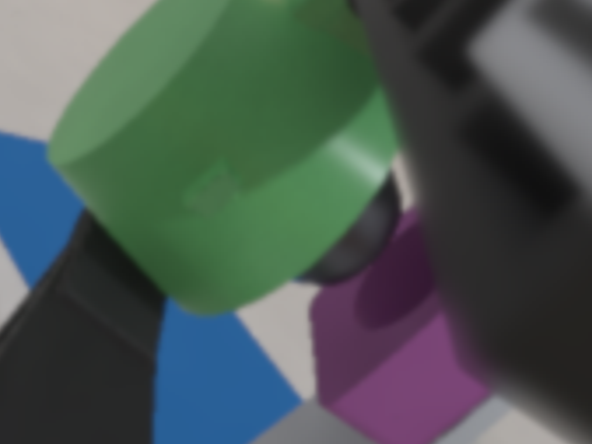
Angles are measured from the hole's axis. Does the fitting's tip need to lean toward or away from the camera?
It needs to lean toward the camera.
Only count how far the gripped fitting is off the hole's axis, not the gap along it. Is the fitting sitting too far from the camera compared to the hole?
No
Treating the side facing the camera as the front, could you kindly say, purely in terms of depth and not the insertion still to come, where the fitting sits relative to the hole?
In front of it
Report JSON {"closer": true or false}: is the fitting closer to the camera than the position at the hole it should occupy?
{"closer": true}
